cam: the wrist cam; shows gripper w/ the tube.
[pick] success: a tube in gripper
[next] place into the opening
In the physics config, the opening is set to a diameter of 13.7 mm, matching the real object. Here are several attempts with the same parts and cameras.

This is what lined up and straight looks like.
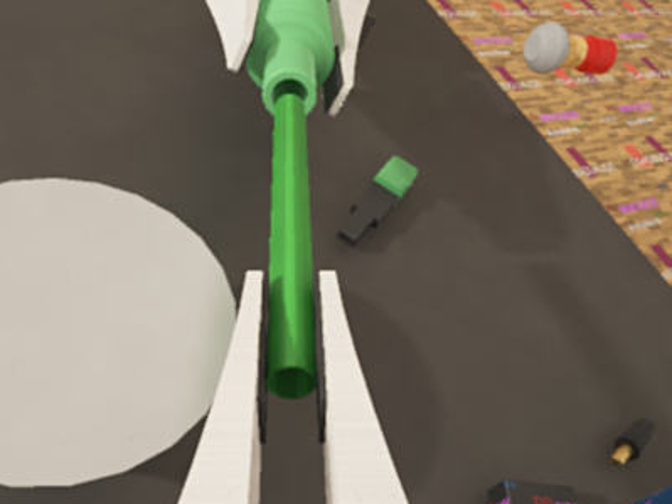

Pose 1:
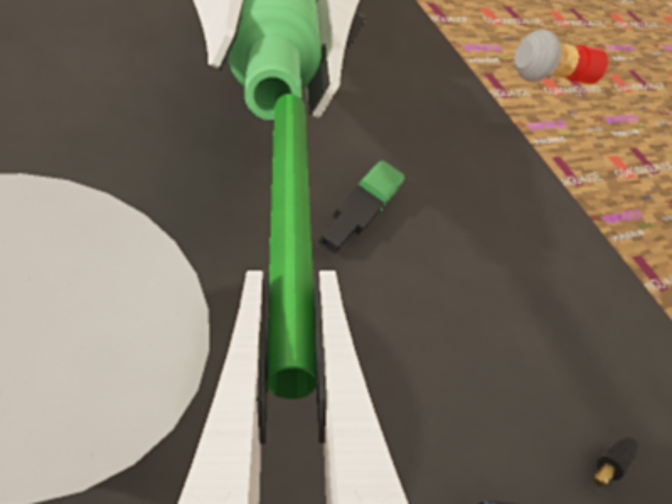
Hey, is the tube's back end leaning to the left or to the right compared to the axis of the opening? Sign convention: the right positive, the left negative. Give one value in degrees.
0

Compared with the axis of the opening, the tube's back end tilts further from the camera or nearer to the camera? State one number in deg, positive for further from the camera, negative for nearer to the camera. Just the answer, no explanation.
0

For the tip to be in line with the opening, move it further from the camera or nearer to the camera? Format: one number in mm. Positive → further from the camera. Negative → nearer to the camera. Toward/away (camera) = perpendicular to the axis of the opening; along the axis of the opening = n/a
-4.8
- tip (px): (289, 108)
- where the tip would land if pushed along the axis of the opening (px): (289, 108)

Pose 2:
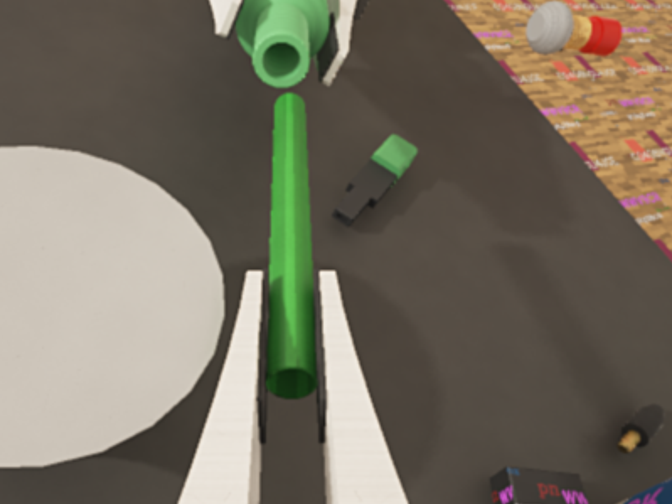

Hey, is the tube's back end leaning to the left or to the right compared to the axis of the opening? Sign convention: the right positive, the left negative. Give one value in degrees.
0

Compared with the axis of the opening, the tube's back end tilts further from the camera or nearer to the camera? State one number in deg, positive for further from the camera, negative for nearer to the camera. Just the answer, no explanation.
0

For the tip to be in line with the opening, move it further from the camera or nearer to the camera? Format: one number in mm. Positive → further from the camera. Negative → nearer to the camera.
-14.3
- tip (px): (289, 107)
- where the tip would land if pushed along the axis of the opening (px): (289, 99)

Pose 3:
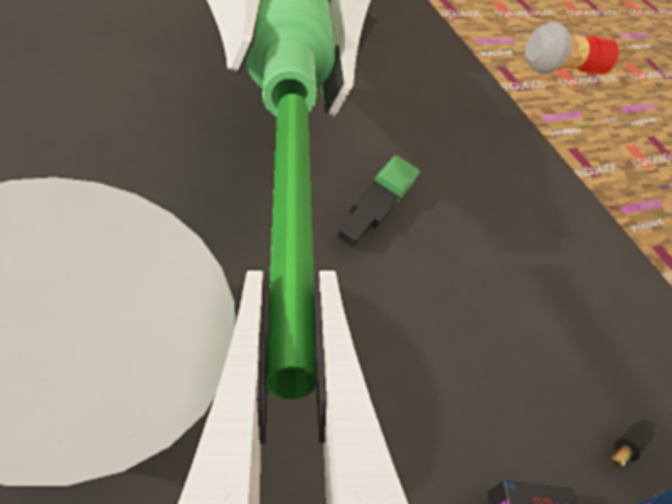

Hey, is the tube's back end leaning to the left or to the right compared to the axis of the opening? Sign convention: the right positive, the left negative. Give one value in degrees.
0

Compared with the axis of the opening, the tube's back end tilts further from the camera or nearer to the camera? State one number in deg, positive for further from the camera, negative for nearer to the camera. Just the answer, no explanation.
0

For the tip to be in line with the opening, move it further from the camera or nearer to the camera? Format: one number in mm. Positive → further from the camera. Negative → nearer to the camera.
-0.2
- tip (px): (292, 108)
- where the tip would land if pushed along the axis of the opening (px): (292, 96)

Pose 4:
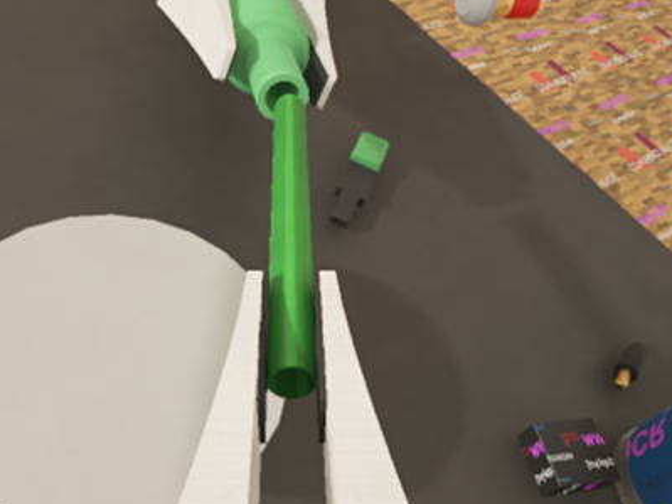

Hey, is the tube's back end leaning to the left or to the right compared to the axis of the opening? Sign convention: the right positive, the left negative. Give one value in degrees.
-9

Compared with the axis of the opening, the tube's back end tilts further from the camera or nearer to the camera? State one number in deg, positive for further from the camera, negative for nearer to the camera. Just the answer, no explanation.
-6

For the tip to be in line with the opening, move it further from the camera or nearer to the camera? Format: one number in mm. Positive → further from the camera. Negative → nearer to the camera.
2.2
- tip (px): (289, 108)
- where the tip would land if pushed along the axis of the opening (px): (283, 92)

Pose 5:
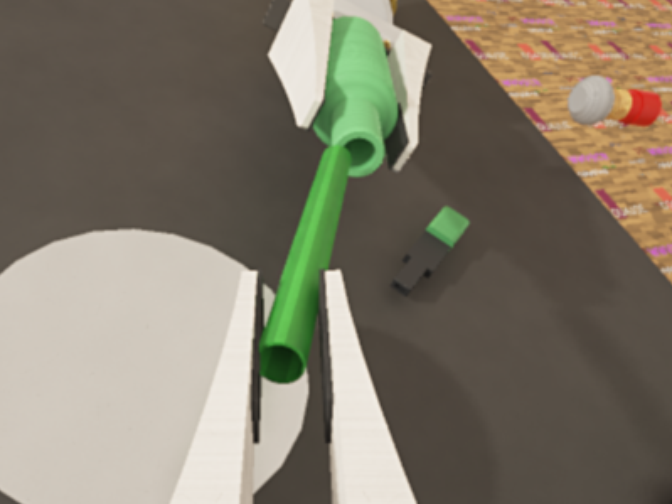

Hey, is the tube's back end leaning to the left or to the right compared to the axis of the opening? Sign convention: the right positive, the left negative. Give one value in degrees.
-6

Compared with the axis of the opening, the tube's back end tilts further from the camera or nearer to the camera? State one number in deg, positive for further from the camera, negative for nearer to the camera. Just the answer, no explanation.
-9

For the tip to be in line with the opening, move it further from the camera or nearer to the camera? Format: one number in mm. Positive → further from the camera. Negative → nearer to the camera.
2.3
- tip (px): (336, 159)
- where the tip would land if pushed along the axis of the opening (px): (336, 150)

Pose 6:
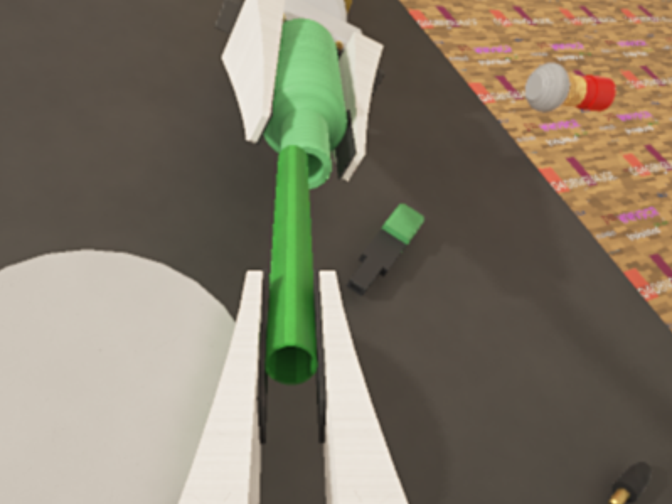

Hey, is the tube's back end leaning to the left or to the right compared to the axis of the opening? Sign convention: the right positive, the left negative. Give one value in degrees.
0

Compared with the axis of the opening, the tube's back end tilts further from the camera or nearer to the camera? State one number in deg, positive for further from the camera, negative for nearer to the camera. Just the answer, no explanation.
-11

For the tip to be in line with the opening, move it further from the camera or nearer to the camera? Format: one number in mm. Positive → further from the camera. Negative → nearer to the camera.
8.5
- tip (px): (292, 158)
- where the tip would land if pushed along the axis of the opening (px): (292, 149)

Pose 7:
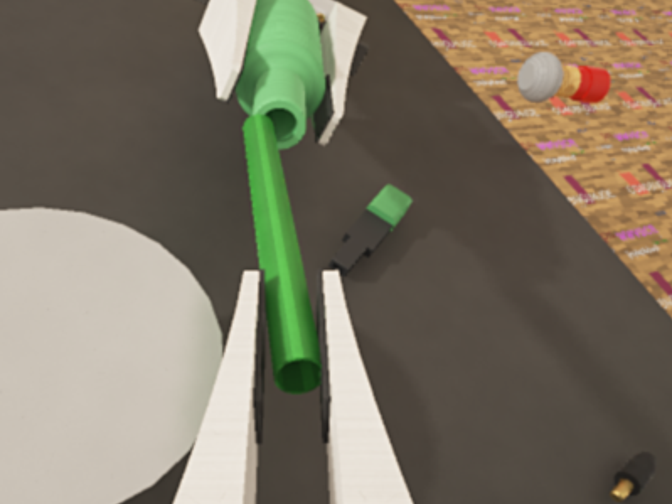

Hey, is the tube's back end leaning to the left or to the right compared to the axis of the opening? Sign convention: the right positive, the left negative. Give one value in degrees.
6

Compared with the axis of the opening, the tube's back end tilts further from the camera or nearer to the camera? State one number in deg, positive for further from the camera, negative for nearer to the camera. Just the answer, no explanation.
-2

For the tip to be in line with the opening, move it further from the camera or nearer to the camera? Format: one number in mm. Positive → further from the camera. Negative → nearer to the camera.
-0.7
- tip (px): (258, 128)
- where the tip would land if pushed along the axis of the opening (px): (258, 125)
